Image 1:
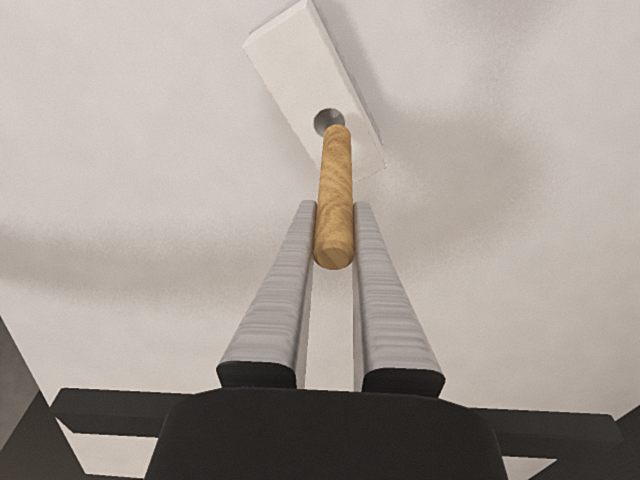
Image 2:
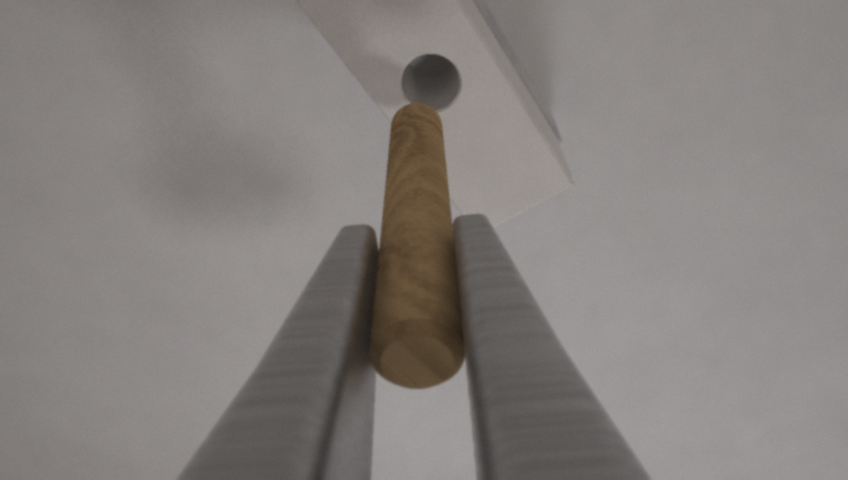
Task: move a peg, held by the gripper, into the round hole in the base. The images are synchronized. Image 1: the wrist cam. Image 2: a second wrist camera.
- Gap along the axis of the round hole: 24 mm
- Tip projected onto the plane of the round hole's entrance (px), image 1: (336, 119)
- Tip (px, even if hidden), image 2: (416, 125)
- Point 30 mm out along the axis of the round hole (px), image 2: (429, 122)
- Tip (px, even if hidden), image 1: (337, 135)
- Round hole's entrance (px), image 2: (430, 83)
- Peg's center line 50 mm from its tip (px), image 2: (416, 212)
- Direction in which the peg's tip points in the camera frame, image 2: [0.00, -0.55, 0.84]
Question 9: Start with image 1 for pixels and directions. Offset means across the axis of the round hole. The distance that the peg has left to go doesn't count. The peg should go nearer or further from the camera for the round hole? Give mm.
Further, 3 mm.
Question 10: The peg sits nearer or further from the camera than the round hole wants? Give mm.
Nearer, 3 mm.
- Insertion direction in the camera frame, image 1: [0.01, -0.63, 0.78]
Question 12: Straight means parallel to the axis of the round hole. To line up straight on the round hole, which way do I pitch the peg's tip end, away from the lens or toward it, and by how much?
Away from the lens, 2.3°
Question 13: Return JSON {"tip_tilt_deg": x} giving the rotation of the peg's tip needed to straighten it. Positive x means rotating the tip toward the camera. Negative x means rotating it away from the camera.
{"tip_tilt_deg": -2.3}
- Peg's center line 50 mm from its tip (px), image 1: (335, 187)
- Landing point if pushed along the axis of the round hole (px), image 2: (419, 94)
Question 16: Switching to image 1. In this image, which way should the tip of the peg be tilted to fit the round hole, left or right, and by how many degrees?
Left, 2.4 degrees
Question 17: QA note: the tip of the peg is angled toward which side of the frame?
Right
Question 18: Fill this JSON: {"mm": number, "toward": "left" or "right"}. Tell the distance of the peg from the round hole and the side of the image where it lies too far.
{"mm": 4, "toward": "right"}
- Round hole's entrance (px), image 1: (329, 124)
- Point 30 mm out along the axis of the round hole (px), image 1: (329, 146)
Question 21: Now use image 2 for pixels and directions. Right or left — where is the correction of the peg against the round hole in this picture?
Right
